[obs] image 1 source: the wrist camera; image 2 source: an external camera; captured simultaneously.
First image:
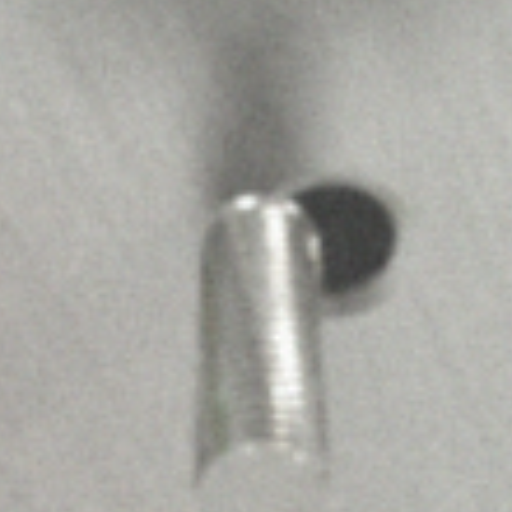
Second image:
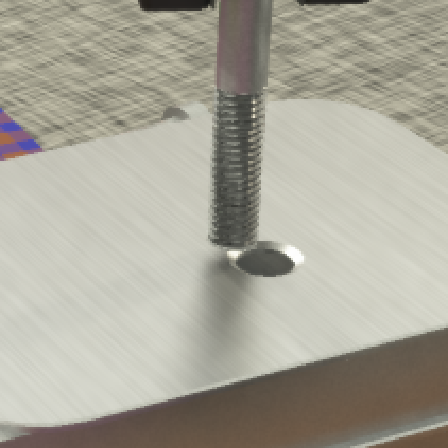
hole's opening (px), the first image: (331, 247)
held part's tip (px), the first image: (258, 245)
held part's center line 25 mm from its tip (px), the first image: (261, 480)
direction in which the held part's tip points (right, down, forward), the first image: [0.05, -0.67, 0.74]
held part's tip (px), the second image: (231, 240)
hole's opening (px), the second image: (265, 258)
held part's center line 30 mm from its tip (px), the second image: (242, 64)
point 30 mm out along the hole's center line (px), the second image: (276, 82)
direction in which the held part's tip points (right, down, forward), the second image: [0.04, 0.89, 0.45]
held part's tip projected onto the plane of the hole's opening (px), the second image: (231, 253)
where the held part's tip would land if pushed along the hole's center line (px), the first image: (258, 226)
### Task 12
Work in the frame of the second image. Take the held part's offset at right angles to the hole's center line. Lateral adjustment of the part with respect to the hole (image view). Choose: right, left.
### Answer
Right
